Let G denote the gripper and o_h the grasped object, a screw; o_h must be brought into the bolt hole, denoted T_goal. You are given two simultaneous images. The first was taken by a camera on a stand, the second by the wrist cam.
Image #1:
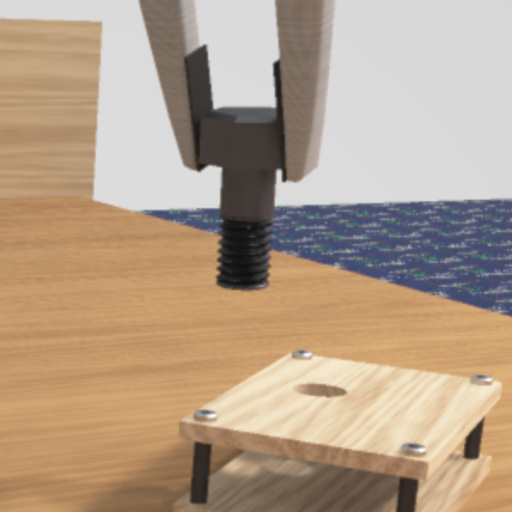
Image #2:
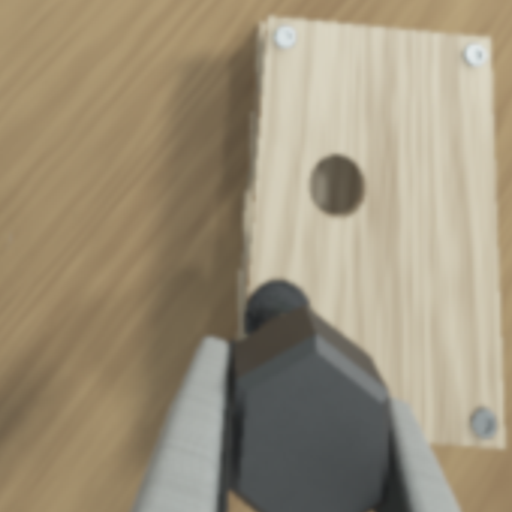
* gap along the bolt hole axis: 33 mm
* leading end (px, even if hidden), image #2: (277, 316)
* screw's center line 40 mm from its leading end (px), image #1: (250, 144)

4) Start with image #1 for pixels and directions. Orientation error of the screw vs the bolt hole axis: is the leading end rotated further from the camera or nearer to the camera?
further

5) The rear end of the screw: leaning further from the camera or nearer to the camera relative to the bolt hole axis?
nearer
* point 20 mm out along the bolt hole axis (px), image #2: (353, 199)
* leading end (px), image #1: (242, 285)
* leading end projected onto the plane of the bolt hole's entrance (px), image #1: (232, 396)
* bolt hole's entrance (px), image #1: (319, 390)
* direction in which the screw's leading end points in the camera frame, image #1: [0.00, 0.93, 0.36]
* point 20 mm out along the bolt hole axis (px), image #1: (326, 325)
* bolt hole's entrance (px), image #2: (337, 185)

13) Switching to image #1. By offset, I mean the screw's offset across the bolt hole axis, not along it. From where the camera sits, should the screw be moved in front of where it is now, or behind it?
behind

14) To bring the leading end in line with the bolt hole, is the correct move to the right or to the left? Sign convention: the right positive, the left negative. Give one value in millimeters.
26

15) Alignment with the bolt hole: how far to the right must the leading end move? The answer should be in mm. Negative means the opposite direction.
26
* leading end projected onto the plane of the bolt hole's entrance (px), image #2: (262, 273)
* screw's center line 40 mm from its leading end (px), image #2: (303, 413)
